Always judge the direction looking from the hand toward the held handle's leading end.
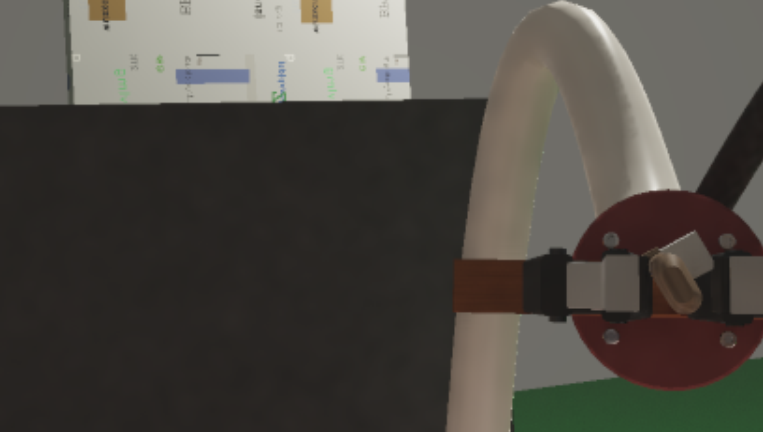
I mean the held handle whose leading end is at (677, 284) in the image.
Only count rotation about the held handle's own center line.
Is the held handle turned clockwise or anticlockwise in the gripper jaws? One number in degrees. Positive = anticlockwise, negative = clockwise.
-30
